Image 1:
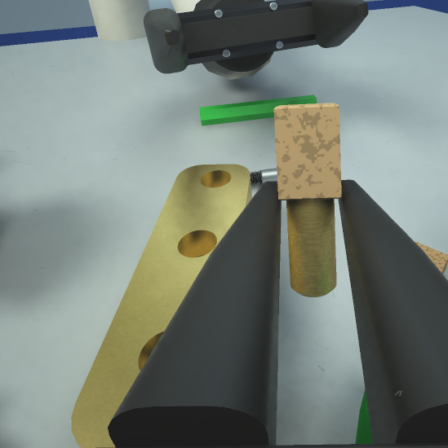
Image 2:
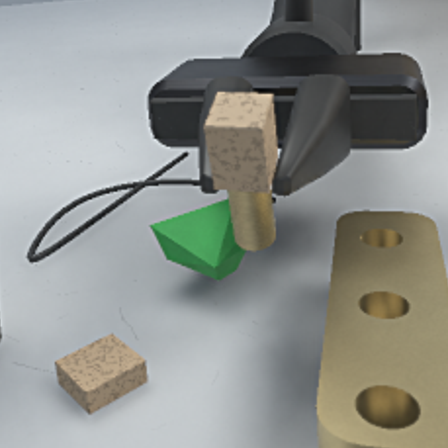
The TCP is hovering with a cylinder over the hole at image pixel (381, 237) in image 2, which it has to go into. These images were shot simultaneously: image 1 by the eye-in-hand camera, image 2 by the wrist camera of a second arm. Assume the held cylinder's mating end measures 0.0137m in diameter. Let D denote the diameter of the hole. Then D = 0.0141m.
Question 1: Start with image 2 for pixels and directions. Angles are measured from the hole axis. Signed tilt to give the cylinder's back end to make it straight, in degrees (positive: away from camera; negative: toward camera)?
+21.7°

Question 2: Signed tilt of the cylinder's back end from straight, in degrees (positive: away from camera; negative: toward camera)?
-21.7°

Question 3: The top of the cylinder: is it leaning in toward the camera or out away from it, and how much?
In toward the camera, 21.7 degrees

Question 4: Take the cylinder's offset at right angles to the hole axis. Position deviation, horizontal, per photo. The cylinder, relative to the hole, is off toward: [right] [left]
Left

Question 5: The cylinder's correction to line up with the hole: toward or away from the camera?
Away

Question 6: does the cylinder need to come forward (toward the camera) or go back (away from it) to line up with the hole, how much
back, 12.0 mm

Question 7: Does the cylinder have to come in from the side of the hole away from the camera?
No
